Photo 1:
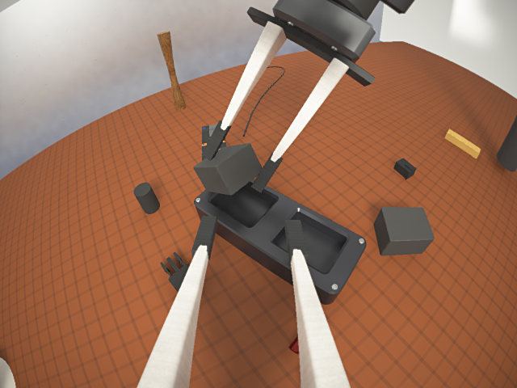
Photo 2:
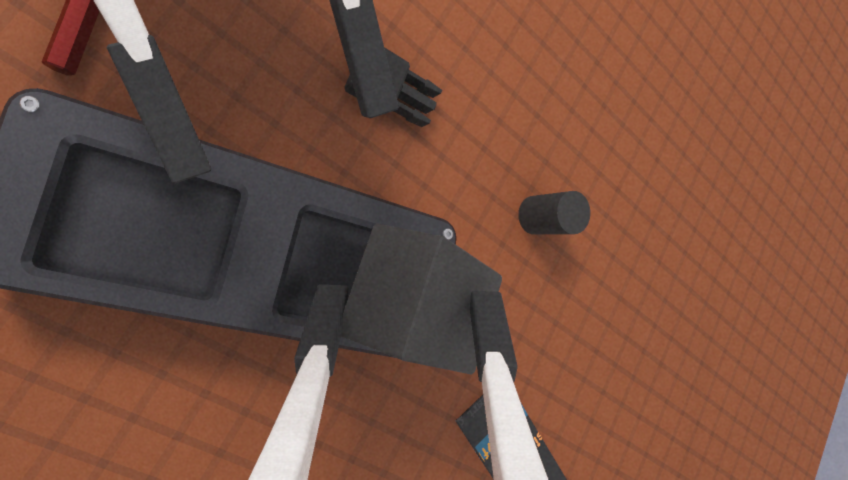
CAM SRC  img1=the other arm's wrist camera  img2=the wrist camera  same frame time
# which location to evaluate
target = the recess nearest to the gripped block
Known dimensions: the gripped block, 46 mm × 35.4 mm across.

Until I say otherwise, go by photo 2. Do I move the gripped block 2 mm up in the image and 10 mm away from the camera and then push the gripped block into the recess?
Not yet. That move goes the wrong way. Swing the gripped block's back end 31° toward the camera, pivoting on its leading end. Turn it 6° counterclockwise, as seen from its back end. Move the gripped block 2 mm up in the image and 10 mm toward the camera. Then guide it straight in.
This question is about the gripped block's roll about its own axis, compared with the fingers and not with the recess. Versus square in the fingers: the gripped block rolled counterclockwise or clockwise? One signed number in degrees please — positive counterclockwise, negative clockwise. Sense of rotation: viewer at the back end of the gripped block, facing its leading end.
-27
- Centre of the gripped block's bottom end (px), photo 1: (233, 181)
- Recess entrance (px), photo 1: (242, 199)
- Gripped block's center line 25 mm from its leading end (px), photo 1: (219, 155)
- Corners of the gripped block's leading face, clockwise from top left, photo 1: (207, 191), (234, 170), (263, 170), (231, 195)
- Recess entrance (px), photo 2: (357, 277)
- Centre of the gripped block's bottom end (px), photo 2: (396, 293)
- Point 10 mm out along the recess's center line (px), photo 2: (366, 279)
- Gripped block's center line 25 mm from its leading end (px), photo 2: (459, 312)
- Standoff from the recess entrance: 14 mm
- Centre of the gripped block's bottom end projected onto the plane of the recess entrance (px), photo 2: (381, 289)
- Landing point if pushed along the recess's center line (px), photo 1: (235, 192)
